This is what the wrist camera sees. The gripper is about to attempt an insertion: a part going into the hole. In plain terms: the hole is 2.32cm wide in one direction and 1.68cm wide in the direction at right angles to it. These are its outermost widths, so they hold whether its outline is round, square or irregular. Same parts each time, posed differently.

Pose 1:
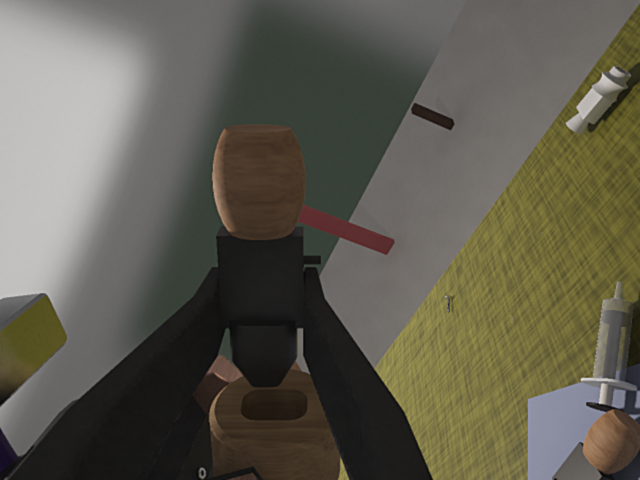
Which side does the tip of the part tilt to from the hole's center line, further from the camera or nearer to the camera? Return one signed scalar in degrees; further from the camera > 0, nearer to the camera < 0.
0

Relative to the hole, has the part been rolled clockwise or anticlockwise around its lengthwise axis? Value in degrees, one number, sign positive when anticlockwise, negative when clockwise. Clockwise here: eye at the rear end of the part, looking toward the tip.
0

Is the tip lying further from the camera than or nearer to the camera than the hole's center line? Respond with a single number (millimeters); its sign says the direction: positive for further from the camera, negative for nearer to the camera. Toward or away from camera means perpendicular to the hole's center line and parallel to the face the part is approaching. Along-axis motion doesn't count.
+3.7

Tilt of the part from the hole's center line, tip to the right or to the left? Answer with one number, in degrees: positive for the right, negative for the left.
0

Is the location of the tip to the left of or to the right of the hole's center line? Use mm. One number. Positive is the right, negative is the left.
-2.9
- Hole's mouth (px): (274, 404)

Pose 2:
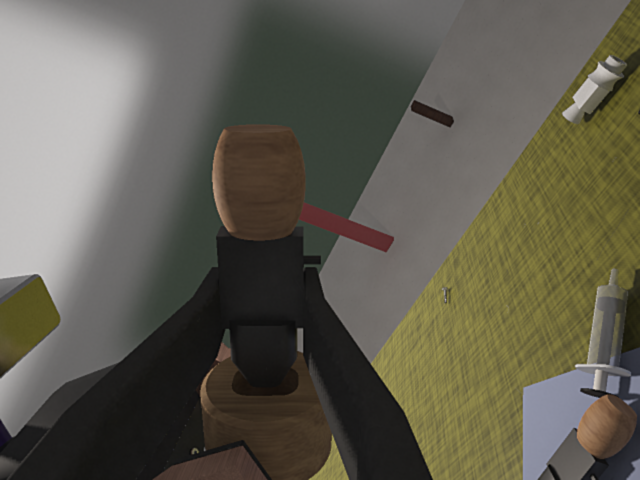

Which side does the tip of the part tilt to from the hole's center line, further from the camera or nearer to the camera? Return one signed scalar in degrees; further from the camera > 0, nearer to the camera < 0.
0

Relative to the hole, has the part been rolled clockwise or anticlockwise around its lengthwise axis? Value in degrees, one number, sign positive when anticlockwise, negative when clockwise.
0

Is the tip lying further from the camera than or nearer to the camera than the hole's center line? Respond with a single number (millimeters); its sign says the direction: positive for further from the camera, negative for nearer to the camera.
0.0

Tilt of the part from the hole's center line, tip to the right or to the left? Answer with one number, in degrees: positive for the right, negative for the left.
0

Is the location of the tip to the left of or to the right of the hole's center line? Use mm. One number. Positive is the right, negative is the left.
0.0
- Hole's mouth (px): (265, 380)

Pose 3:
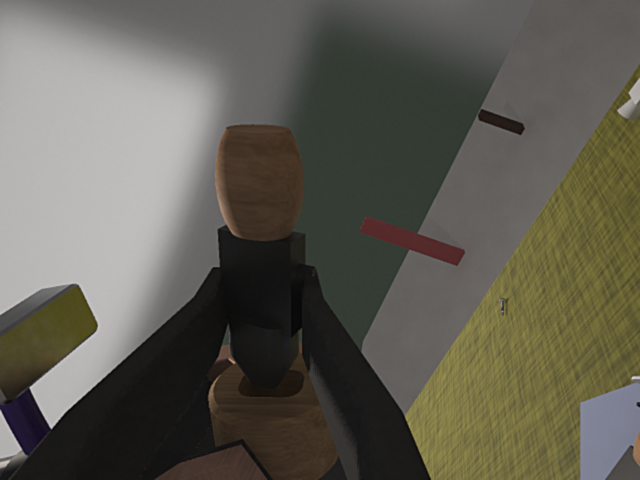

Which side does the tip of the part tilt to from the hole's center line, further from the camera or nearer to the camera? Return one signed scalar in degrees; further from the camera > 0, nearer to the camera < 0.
+3

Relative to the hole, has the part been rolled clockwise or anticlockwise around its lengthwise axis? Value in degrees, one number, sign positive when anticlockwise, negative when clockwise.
-21

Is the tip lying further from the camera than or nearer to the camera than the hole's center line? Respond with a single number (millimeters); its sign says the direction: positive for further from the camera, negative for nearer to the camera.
-2.3

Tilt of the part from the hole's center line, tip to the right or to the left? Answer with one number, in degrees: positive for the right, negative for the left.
-4

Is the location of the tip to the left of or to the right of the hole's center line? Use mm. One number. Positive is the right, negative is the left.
-2.0
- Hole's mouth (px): (271, 382)

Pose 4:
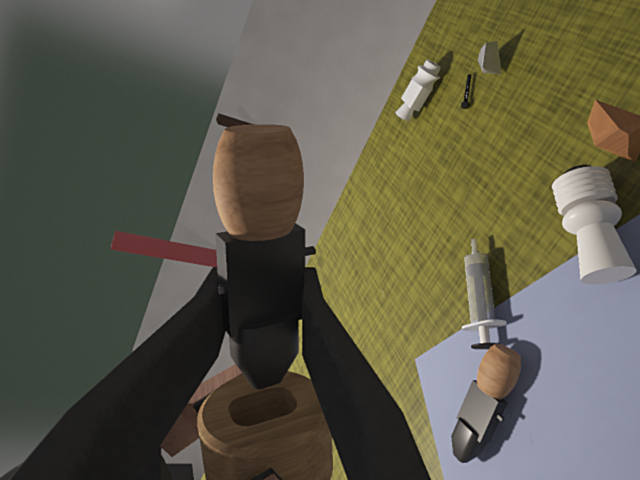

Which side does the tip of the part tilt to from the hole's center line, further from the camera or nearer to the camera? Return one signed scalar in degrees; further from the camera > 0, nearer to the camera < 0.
+1

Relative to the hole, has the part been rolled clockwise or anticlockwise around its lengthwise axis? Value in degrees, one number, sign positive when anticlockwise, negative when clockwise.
+5

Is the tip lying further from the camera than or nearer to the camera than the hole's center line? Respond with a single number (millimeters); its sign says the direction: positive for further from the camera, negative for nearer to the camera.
+4.3

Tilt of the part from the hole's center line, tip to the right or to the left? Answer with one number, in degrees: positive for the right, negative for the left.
-3

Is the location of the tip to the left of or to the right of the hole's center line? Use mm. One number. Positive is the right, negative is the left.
+1.8
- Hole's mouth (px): (262, 405)

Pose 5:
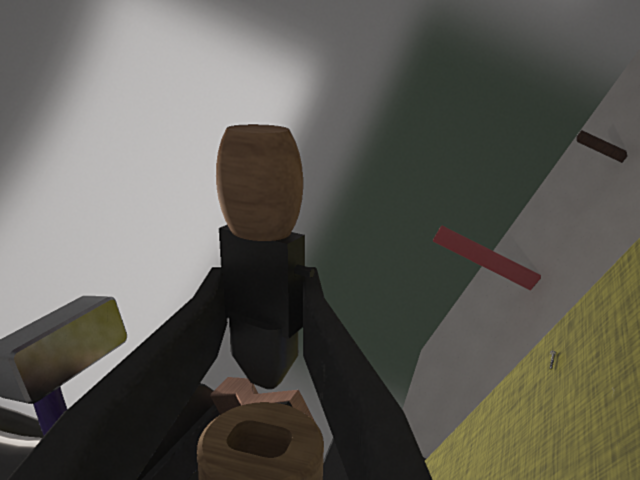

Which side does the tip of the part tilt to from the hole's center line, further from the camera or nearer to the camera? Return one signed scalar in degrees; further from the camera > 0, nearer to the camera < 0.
+1

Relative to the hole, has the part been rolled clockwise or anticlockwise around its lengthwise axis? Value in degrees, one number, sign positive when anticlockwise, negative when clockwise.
-15

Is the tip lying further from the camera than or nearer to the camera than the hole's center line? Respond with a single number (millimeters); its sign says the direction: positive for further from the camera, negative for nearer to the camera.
-0.6

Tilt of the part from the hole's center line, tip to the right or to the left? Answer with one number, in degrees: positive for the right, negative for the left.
+1

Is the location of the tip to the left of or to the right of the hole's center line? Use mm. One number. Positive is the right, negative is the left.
+2.3
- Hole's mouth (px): (259, 438)

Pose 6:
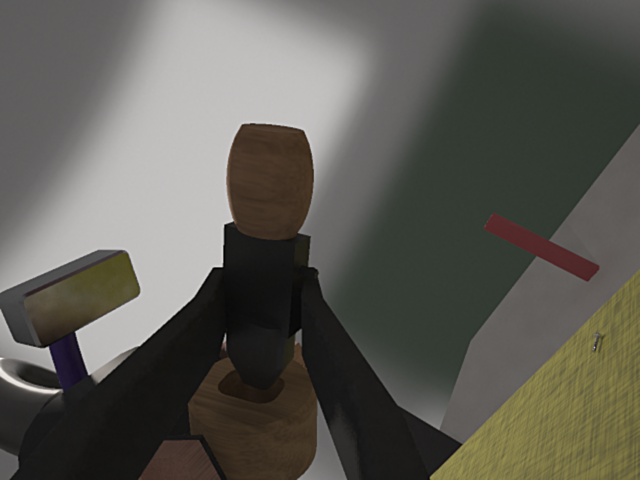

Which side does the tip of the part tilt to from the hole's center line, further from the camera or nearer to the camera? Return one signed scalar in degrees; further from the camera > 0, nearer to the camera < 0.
-1

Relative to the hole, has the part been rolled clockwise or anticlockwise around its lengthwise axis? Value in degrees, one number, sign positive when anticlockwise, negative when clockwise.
-7

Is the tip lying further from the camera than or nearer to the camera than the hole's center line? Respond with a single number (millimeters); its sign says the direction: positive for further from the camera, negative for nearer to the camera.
-4.4

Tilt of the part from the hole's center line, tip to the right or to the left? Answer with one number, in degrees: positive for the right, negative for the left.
-5

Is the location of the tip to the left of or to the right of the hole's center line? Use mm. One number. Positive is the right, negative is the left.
+2.5
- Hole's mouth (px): (251, 385)

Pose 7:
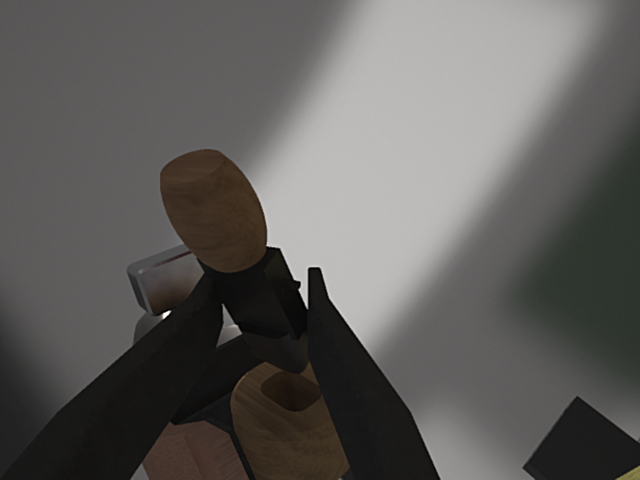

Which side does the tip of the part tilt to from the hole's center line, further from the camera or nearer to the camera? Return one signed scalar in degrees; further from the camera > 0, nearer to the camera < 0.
+13

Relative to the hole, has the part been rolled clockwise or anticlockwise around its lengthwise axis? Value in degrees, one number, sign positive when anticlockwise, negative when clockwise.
+13

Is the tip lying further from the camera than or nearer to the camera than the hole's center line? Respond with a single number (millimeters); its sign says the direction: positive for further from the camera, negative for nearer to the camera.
+1.6

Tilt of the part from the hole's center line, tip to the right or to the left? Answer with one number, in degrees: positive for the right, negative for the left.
+15

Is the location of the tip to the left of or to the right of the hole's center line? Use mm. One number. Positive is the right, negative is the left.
+2.1
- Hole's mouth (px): (290, 389)

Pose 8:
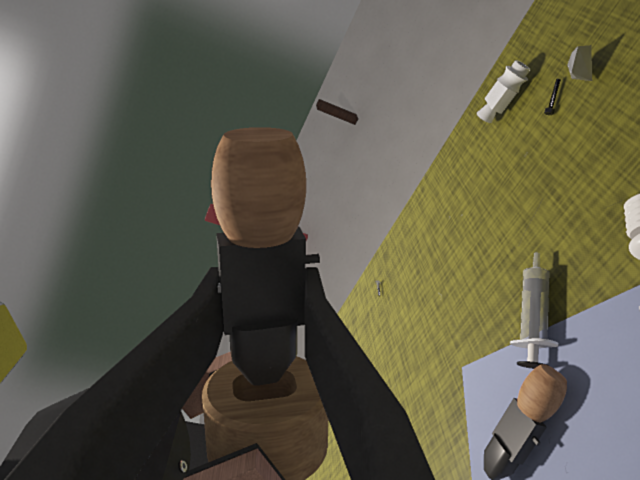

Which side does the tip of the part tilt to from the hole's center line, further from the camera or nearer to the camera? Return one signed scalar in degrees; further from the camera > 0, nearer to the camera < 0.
+5

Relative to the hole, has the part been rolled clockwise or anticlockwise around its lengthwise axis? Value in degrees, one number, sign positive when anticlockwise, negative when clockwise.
+3

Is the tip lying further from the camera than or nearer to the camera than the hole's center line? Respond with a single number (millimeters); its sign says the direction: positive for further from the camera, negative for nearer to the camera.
-3.2

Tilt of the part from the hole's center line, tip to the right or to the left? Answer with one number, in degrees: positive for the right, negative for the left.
0

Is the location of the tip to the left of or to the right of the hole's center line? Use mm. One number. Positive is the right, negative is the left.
0.0
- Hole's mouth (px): (264, 384)
